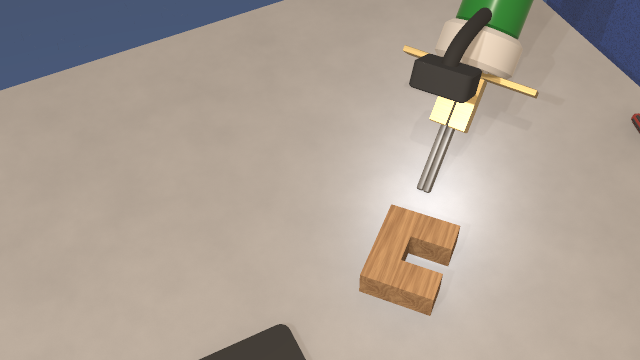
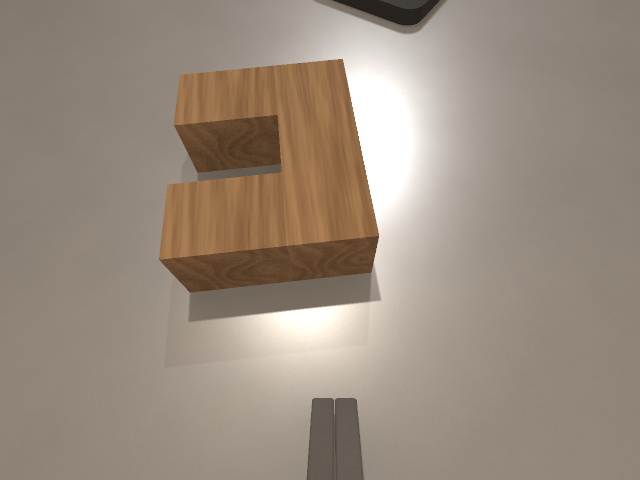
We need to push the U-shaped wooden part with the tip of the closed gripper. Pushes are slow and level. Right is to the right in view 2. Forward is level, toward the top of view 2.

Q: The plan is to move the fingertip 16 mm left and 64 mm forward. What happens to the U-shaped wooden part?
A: It slides along with almost no turn.

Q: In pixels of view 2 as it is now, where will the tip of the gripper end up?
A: [289, 221]

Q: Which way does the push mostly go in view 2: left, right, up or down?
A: up

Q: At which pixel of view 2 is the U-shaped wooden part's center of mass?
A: [279, 168]

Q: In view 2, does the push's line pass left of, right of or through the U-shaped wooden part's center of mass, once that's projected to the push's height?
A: Through it
